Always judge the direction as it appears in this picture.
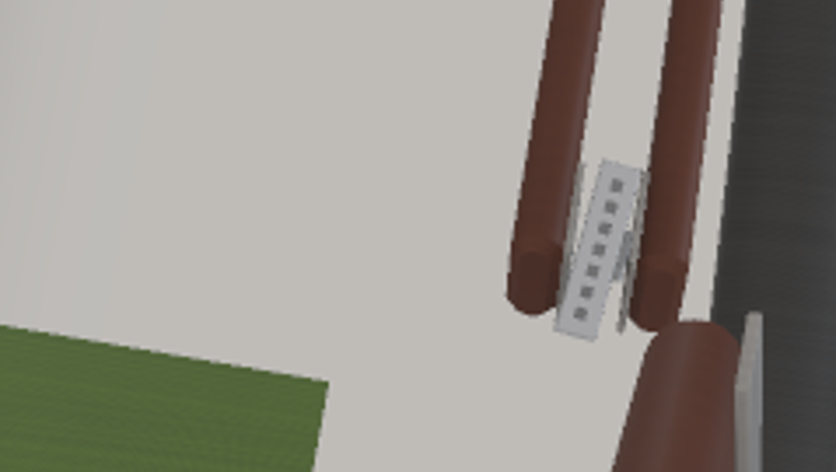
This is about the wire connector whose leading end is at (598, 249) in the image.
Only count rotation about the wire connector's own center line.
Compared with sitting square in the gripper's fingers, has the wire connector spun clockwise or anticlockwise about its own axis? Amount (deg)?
Clockwise, 7°

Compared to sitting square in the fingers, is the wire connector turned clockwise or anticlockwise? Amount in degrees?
Clockwise, 7°
